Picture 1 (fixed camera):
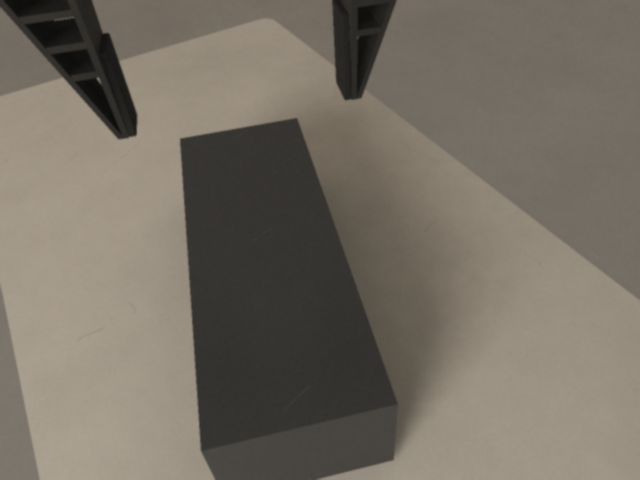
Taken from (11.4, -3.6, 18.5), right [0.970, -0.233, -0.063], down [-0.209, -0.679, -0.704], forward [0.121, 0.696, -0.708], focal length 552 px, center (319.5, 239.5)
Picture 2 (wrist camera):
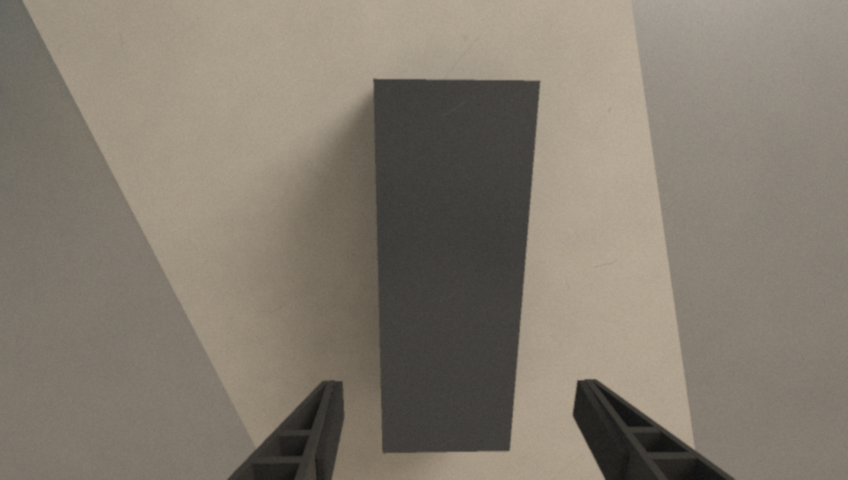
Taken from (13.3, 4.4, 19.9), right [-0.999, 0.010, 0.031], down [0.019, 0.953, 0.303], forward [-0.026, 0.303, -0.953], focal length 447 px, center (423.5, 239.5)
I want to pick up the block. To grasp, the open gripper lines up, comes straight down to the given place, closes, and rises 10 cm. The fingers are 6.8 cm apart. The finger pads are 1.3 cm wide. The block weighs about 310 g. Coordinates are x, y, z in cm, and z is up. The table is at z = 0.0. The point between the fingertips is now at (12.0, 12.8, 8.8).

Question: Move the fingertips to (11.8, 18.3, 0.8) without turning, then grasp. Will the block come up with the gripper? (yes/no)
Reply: yes

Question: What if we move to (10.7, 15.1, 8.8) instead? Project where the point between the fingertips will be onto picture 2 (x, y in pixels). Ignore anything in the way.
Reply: (498, 459)

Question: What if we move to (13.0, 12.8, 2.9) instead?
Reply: (420, 309)
